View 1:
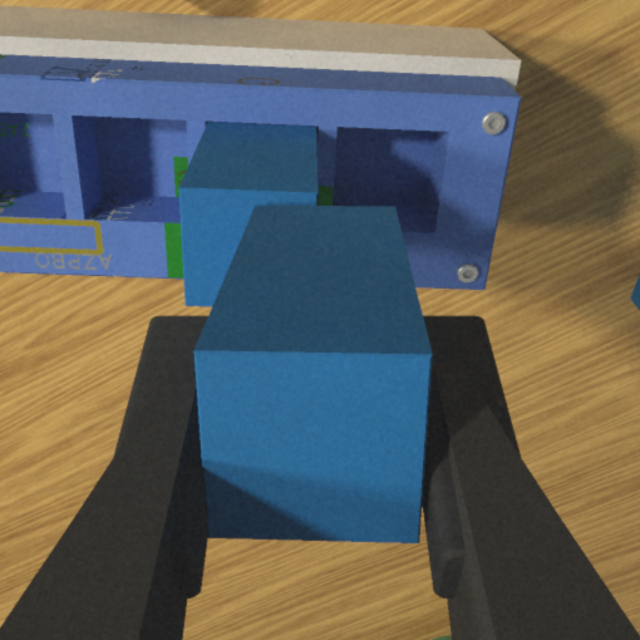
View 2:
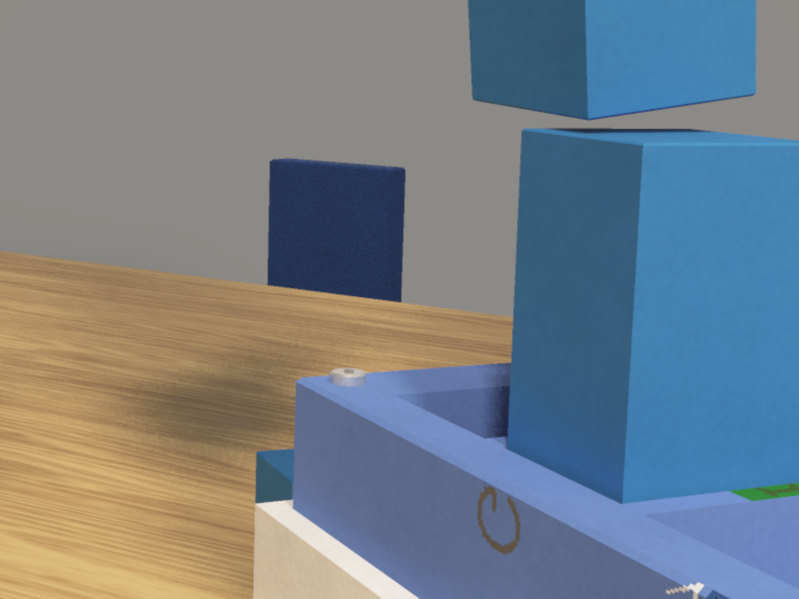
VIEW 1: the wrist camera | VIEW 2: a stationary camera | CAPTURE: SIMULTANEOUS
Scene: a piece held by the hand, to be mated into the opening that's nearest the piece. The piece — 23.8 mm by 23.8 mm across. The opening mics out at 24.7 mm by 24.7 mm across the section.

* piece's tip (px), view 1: (324, 270)
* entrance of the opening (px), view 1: (388, 182)
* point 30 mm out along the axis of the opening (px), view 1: (403, 240)
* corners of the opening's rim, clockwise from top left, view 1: (337, 126), (449, 131), (435, 233), (330, 229)
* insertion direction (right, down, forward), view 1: [-0.01, -0.48, 0.88]
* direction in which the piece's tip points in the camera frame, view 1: [0.03, -0.37, 0.93]
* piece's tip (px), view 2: (610, 98)
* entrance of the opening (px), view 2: (520, 408)
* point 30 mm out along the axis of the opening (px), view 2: (530, 179)
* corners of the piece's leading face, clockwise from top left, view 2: (472, 100), (629, 79), (756, 95), (588, 121)
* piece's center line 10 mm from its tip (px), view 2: (608, 12)
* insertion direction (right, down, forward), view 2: [-0.03, 0.99, 0.17]
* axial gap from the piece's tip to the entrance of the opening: 41 mm
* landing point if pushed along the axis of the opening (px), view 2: (592, 434)
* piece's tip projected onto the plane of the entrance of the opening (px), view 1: (321, 184)
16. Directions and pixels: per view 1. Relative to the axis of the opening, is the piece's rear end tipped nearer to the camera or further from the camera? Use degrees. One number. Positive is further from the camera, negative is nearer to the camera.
-8
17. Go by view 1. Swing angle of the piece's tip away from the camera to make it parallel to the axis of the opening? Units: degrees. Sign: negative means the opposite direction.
-8
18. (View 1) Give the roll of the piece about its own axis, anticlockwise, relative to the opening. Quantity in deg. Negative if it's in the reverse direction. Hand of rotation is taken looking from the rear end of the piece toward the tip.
3
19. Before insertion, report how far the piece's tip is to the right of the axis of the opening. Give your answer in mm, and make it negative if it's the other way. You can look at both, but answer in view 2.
9
